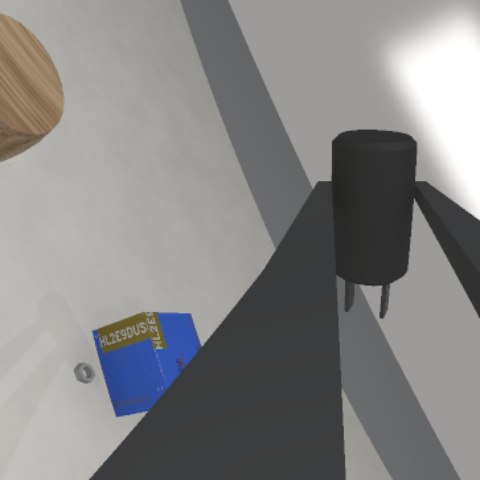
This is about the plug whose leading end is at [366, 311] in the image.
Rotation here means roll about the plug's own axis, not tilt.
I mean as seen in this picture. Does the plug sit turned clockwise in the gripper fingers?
Yes
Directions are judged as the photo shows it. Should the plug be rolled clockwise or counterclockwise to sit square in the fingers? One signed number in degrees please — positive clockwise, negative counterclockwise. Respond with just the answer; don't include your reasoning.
-21
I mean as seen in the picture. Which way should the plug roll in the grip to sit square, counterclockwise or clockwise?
Counterclockwise
